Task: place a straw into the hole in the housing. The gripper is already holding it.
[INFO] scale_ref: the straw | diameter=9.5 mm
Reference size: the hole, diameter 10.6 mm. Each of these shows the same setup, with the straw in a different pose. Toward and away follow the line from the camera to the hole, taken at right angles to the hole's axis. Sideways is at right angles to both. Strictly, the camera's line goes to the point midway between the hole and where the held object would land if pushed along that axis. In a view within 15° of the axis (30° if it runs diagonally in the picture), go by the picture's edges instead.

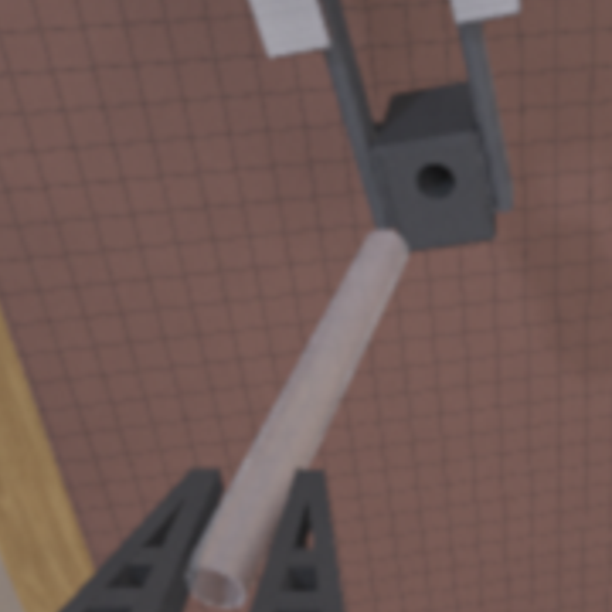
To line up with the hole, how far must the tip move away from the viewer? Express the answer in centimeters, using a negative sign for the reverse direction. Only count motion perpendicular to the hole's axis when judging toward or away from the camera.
0.73
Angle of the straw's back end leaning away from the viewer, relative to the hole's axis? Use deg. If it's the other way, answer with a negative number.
7
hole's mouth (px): (435, 181)
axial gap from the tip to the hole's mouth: 5.45 cm

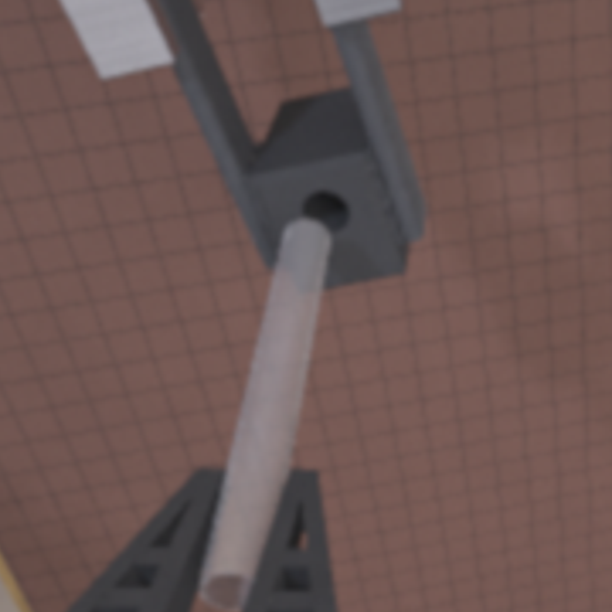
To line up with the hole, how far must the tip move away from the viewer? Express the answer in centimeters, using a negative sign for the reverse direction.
-0.11
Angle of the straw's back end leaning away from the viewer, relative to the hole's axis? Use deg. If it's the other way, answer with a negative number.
3
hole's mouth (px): (326, 212)
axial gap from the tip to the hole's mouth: 1.09 cm

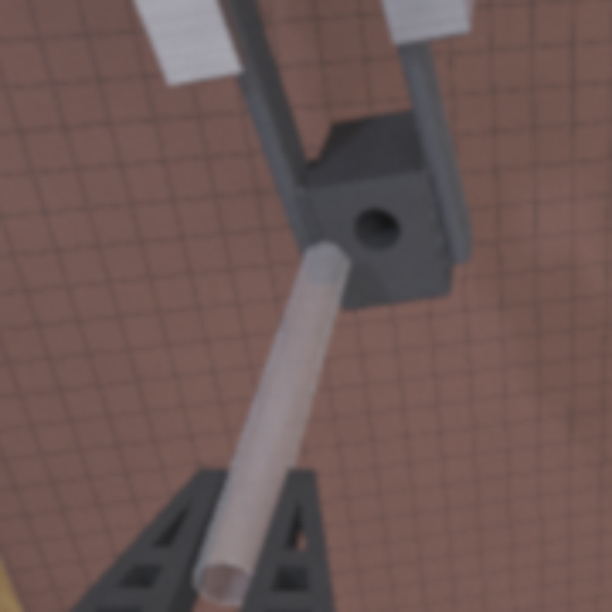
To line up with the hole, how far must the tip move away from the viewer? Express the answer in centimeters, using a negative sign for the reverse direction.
-0.64
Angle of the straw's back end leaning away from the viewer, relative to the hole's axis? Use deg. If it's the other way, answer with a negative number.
1
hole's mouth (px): (377, 229)
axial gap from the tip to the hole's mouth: 0.95 cm

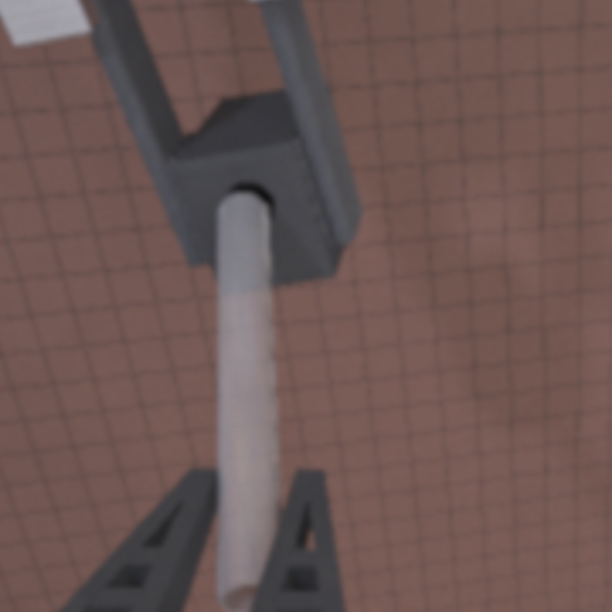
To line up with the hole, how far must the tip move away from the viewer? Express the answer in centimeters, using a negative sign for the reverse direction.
0.00
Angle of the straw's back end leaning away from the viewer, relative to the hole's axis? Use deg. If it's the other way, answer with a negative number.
5
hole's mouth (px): (250, 204)
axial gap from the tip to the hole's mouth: 0.44 cm

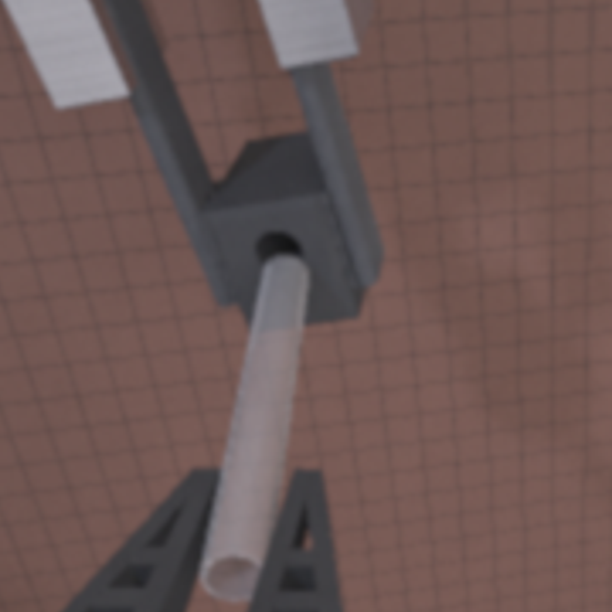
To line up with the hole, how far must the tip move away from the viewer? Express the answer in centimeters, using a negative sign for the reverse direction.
-0.21
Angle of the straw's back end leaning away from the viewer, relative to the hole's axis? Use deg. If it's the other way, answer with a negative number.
-4
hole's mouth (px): (279, 252)
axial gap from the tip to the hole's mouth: 0.44 cm

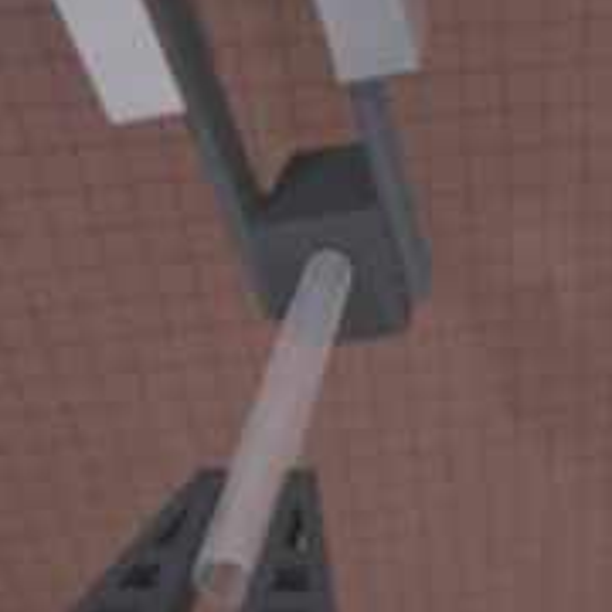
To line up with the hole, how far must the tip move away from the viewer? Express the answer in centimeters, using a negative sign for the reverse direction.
0.00
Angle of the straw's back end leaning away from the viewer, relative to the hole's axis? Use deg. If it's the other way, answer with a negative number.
0
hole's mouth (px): (330, 267)
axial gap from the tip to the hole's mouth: 0.05 cm
